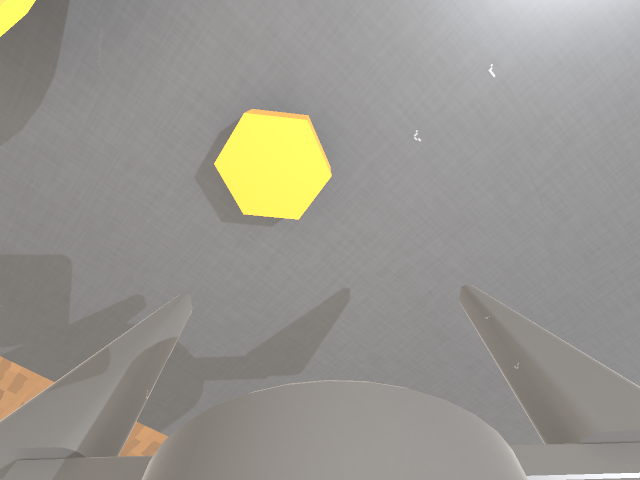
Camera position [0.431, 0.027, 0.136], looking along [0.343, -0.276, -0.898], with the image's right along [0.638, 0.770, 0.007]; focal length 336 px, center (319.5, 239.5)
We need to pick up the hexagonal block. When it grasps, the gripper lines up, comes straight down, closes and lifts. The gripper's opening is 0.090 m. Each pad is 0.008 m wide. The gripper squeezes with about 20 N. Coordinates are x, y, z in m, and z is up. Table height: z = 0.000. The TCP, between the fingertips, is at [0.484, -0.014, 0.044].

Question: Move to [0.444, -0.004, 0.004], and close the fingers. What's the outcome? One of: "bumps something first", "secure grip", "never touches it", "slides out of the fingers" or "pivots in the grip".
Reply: secure grip

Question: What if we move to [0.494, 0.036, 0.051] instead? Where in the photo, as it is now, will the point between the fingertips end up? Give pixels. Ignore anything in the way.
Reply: [484, 244]

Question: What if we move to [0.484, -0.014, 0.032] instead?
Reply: [324, 278]

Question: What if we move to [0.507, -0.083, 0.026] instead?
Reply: [241, 383]

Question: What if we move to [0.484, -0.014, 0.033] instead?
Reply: [324, 279]

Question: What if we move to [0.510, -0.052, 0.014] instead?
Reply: [296, 338]
